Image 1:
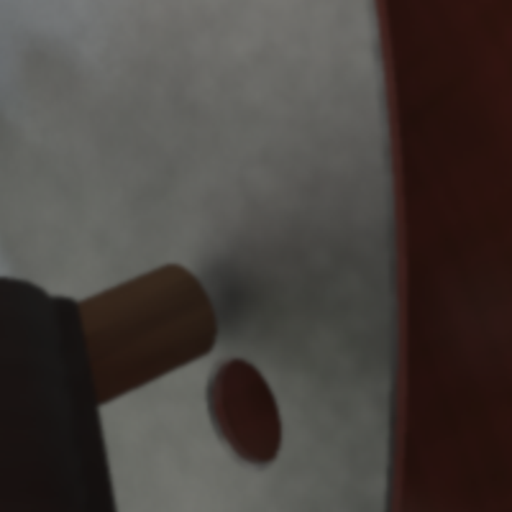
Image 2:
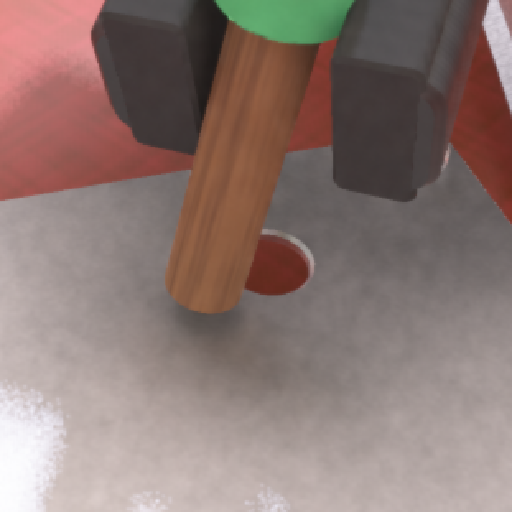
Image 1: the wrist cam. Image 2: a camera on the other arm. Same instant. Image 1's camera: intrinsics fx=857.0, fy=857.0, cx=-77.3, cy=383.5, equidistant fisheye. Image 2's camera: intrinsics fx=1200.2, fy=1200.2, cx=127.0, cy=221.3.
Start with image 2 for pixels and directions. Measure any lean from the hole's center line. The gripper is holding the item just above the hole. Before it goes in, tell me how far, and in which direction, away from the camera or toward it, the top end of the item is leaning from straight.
4 degrees, away from the camera
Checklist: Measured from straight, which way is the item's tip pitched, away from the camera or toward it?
The tip is pitched 4° toward the camera.
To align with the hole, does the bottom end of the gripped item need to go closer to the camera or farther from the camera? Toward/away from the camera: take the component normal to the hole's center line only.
Farther
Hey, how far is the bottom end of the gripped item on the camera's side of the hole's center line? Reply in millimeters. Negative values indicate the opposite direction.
8.0
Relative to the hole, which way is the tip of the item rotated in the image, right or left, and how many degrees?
Left, 7 degrees
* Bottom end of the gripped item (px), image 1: [185, 309]
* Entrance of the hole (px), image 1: [242, 413]
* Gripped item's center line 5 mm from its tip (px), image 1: [142, 329]
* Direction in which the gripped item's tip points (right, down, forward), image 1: [0.89, -0.39, 0.23]
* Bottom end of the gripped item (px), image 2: [203, 284]
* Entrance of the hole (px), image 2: [268, 261]
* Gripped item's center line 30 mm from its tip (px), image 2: [264, 66]
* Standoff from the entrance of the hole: 2.7 mm
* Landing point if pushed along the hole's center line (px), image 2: [201, 301]
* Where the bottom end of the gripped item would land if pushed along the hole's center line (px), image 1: [208, 303]
